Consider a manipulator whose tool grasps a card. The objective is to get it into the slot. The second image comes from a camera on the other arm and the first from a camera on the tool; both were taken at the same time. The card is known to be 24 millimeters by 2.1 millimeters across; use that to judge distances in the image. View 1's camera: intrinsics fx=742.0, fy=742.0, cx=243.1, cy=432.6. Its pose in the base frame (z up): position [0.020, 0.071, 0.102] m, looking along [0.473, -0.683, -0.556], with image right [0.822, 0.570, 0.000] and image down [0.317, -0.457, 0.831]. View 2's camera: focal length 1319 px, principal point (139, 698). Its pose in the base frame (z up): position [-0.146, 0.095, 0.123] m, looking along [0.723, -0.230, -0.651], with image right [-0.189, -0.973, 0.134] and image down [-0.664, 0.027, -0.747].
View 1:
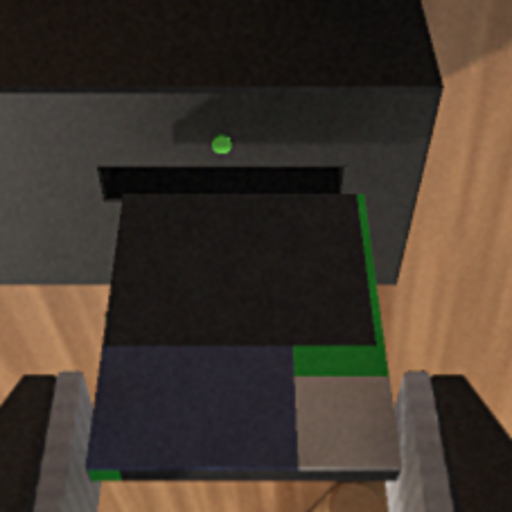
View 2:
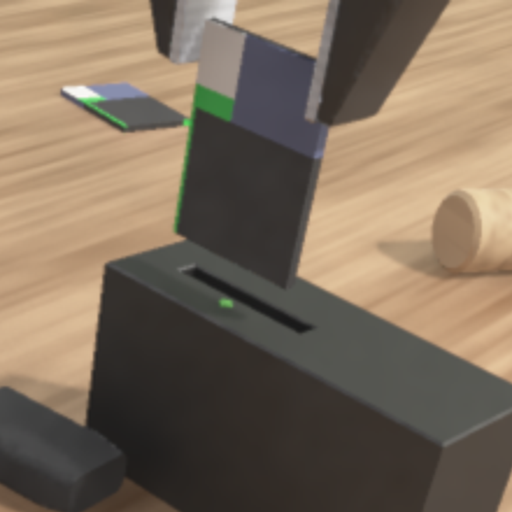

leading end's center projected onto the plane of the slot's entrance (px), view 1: (243, 164)
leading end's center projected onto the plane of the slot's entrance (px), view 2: (225, 295)
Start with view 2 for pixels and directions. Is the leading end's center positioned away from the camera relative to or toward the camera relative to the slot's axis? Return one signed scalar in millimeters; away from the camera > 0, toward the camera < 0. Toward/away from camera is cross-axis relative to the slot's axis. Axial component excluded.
-0.8
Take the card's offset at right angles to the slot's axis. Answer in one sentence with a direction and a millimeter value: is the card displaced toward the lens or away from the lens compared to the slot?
It is displaced 0.8 mm toward the lens.
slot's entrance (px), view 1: (222, 184)
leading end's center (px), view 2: (231, 259)
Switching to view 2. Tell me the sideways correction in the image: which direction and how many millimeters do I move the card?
Right, 3.3 mm
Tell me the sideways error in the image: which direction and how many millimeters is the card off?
Left, 3.3 mm
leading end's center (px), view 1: (243, 201)
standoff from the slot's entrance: 6.0 mm
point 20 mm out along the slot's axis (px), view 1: (219, 323)
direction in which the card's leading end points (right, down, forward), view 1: [0.00, -0.83, 0.56]
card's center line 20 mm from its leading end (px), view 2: (256, 129)
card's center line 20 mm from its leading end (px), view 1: (243, 355)
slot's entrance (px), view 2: (245, 297)
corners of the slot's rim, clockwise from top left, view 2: (179, 269), (195, 264), (315, 327), (299, 333)
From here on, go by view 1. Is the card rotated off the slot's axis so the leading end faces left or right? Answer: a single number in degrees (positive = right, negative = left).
0
